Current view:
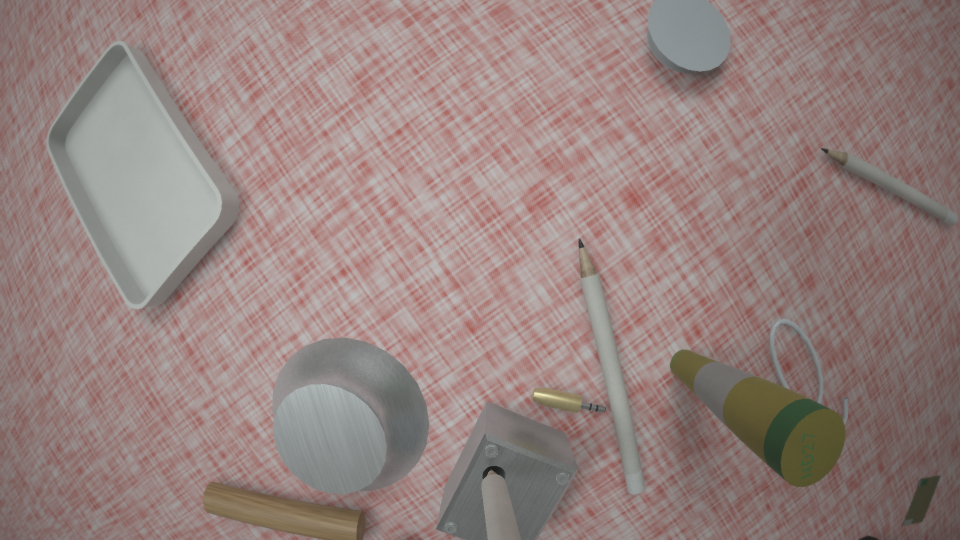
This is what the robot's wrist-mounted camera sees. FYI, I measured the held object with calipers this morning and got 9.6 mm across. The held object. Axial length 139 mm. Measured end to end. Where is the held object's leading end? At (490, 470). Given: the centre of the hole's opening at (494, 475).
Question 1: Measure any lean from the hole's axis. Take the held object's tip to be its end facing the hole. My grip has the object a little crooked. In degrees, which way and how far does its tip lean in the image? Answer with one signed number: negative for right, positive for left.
3.9°
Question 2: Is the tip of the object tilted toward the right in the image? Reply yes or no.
no
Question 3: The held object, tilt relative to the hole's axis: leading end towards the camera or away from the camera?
Away
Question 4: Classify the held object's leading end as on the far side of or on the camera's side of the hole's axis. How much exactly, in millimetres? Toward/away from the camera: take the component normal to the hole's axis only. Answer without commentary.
Camera's side, 4 mm
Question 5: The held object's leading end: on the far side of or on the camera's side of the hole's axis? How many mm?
Camera's side, 4 mm
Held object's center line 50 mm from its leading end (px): (500, 519)
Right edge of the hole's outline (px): (505, 475)
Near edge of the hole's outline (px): (494, 465)
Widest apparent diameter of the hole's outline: 23 px
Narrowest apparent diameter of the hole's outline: 20 px
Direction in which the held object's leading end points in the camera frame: [-0.03, 0.08, 1.00]
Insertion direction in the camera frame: [0.04, -0.05, 1.00]
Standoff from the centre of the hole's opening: 2 mm
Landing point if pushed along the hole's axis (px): (490, 468)
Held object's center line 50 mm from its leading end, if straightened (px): (489, 536)
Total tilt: 8.4°
